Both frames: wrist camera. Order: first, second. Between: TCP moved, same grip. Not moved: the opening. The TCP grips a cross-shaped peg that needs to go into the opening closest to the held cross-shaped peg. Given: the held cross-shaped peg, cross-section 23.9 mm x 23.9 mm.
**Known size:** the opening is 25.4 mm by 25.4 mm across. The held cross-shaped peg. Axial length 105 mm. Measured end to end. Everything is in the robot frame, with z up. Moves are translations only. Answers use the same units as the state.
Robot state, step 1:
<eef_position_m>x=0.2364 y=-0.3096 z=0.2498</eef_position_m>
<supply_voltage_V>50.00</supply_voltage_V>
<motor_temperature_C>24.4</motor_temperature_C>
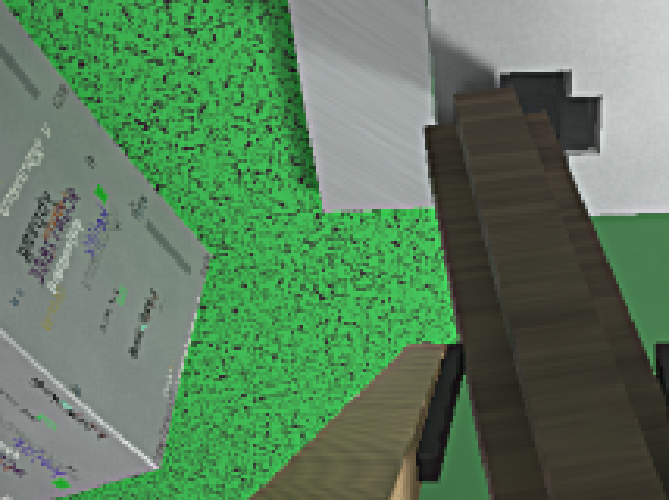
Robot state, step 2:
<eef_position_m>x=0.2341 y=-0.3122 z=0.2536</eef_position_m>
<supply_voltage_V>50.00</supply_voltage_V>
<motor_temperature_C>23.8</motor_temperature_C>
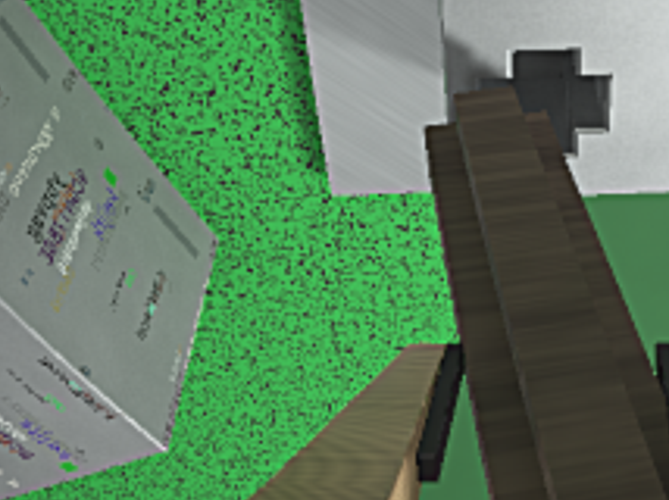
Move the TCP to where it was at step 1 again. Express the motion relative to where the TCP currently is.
x=0.0023 y=0.0026 z=-0.0038
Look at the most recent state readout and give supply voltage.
50.00 V
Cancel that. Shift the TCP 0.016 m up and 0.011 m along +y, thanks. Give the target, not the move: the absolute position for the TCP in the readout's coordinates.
x=0.2341 y=-0.3012 z=0.2696
